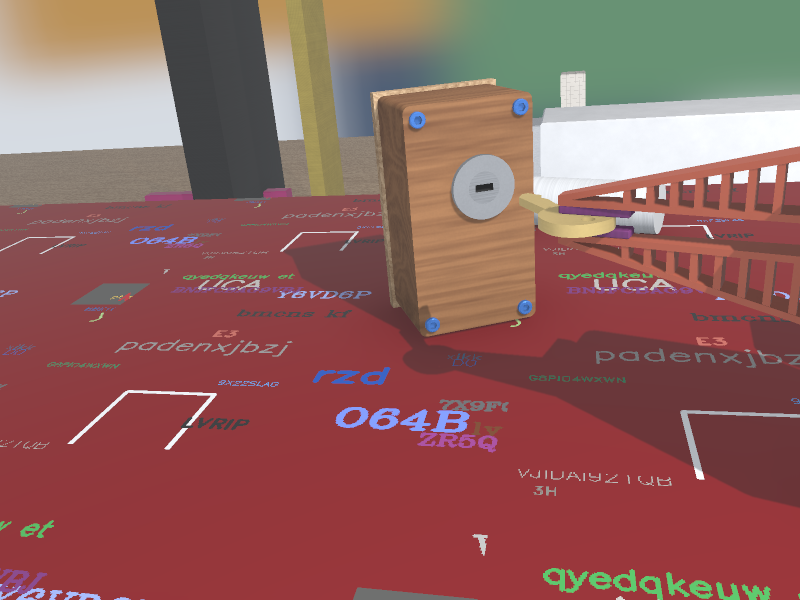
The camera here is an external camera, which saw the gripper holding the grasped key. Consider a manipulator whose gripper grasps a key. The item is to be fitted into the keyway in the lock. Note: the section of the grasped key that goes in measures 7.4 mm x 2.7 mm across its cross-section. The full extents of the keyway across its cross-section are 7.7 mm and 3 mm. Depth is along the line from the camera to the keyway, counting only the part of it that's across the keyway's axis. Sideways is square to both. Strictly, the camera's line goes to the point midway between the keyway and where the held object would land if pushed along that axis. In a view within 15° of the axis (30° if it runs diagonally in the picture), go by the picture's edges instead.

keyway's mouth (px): (484, 187)
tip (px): (525, 197)
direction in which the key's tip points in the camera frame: [-0.32, -0.33, 0.89]
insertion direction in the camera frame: [-0.26, -0.34, 0.90]
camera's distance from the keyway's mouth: 30.5 cm
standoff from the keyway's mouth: 57.3 mm
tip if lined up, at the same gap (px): (546, 222)
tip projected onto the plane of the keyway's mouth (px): (465, 166)
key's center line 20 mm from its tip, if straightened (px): (552, 211)
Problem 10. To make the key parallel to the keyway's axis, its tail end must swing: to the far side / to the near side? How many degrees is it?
3° to the near side
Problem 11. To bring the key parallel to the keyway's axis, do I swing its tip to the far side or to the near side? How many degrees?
3° to the far side
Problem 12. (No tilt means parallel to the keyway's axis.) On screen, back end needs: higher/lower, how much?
Lower, 2°
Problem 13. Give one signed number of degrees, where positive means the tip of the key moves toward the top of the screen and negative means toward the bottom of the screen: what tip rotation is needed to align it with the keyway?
2
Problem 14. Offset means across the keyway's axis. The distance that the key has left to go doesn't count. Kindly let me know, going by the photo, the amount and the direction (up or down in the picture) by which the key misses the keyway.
Up, 3.8 mm
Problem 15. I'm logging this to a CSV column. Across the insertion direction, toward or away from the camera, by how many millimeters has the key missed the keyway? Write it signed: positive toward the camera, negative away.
11.8
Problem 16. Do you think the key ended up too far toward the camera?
Yes
